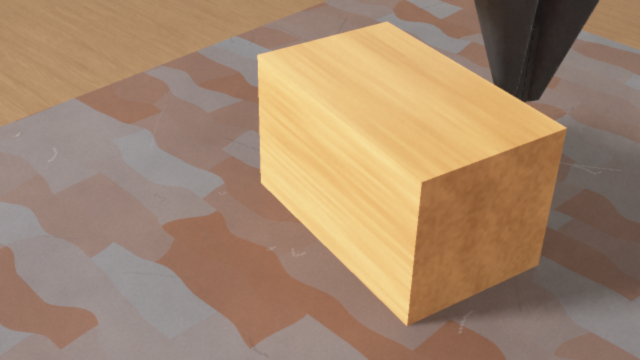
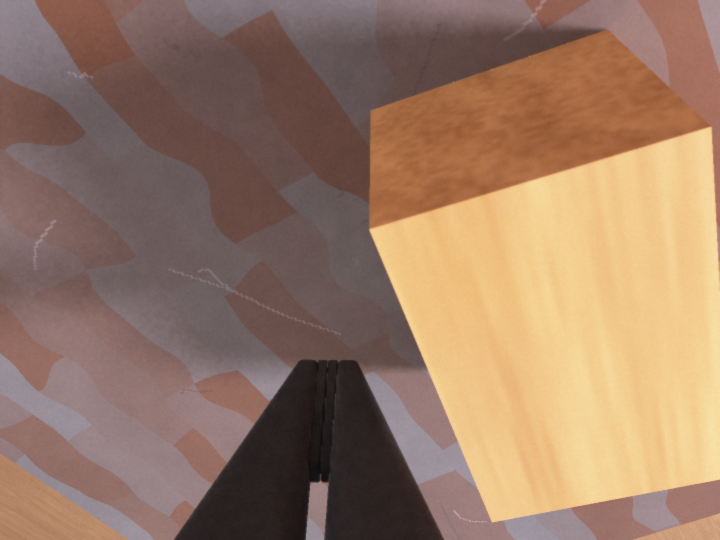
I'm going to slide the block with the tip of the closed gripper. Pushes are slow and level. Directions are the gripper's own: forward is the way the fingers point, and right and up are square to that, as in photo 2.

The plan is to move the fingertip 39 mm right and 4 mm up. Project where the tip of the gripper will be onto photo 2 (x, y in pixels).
(495, 356)

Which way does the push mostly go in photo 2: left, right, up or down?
right

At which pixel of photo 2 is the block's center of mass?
(546, 290)

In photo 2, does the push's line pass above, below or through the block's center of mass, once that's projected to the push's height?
Below it

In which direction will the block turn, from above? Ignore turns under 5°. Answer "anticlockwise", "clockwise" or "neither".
anticlockwise

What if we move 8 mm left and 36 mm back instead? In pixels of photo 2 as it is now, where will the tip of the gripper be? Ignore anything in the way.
(274, 498)

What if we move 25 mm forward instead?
(333, 303)

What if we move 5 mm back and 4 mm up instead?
(326, 371)
